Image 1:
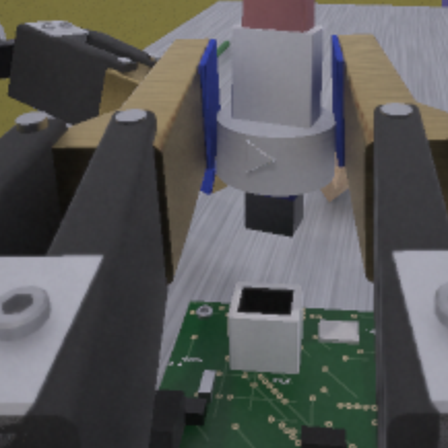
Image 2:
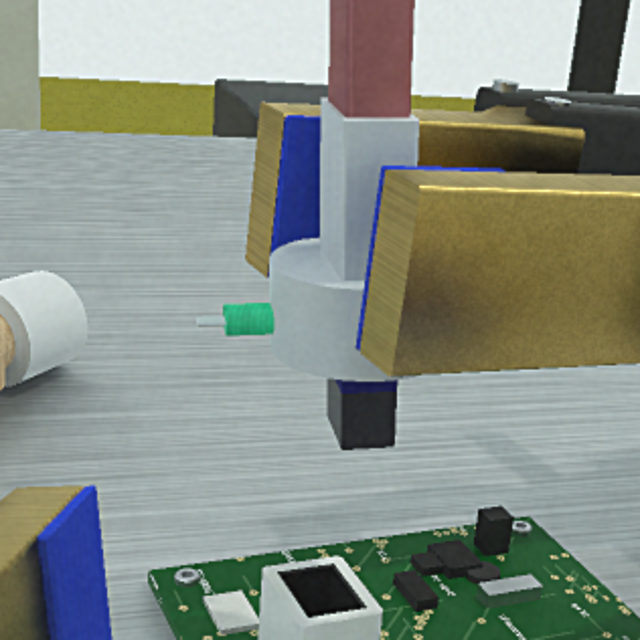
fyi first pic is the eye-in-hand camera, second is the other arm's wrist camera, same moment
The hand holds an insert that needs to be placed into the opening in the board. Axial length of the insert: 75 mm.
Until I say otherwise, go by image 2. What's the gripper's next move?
Swing the insert's back end 4° right, pivoting on its tip. Turn it 12° counterclockwise, as seen from its back end. Shift the insert 0.0036 m left and 0.0049 m towards the camera. Then push it straight in.
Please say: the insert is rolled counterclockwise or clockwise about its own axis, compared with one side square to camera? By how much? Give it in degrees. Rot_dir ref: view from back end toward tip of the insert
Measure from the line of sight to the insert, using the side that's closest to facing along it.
12° counterclockwise
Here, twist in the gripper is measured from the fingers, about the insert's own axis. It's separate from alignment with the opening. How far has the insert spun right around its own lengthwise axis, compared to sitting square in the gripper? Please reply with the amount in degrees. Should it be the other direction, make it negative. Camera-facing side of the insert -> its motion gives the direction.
-17
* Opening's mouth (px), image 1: [266, 300]
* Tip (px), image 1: [274, 225]
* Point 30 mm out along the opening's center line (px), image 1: [264, 191]
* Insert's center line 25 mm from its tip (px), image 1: [276, 122]
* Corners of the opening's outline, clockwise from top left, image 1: [244, 287], [292, 290], [289, 314], [238, 311]
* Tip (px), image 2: [360, 433]
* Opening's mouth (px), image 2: [321, 589]
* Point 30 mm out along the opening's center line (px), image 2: [337, 409]
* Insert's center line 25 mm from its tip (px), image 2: [364, 269]
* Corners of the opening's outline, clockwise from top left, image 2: [280, 572], [332, 565], [364, 606], [309, 616]
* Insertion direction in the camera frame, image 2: [-0.10, 0.91, 0.40]
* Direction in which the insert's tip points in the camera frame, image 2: [-0.04, 0.91, 0.40]
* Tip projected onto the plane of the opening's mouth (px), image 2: [346, 574]
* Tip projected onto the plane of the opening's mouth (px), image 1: [275, 316]
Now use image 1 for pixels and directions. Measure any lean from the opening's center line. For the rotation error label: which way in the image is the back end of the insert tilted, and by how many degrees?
Right, 2°
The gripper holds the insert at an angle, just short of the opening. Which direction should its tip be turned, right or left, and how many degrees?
Right, 2 degrees
